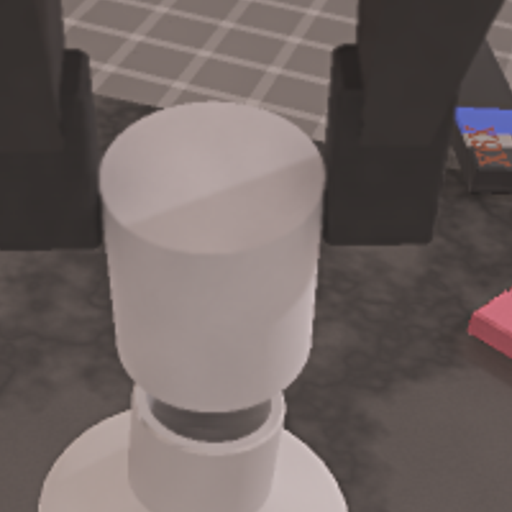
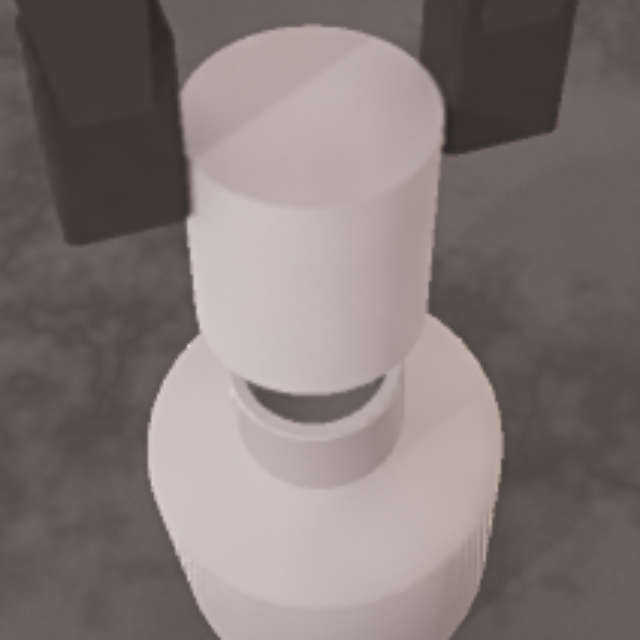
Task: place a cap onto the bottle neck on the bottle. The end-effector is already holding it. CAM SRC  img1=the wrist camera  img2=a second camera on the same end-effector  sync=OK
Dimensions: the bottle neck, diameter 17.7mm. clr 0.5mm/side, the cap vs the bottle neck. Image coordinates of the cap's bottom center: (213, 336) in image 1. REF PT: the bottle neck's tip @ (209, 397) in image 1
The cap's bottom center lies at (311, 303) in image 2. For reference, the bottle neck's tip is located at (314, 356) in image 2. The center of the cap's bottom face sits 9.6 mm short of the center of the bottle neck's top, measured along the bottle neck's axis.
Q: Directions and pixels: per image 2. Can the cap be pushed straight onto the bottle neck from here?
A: No. Swing the cap's back end 4 deg to the left and 11 deg nearer to the camera, pivoting on its bottom. Move the cap 0.5 mm nearer to the camera. Then slide it straight on.
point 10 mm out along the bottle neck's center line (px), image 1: (217, 331)
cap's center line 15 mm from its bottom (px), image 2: (310, 188)
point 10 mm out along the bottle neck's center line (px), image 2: (309, 307)
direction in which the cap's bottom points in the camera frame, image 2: [0.03, 0.63, 0.77]
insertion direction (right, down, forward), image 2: [0.07, 0.47, 0.88]
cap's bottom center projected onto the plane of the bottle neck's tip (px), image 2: (316, 351)
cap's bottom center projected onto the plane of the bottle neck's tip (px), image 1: (206, 400)
